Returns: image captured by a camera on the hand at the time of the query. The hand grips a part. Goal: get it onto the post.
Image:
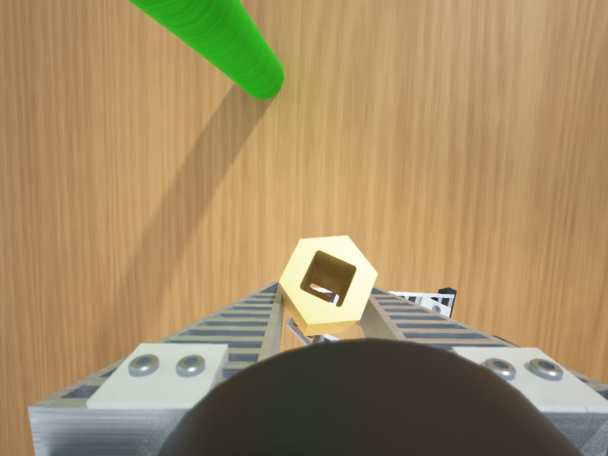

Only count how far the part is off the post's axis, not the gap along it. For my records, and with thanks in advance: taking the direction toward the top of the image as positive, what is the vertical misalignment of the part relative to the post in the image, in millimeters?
-1.1 mm
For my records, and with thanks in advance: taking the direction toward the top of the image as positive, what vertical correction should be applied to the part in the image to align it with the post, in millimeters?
+1.1 mm
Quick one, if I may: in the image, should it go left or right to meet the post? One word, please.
left
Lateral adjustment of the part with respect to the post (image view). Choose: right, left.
Left
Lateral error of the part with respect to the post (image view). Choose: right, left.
Right
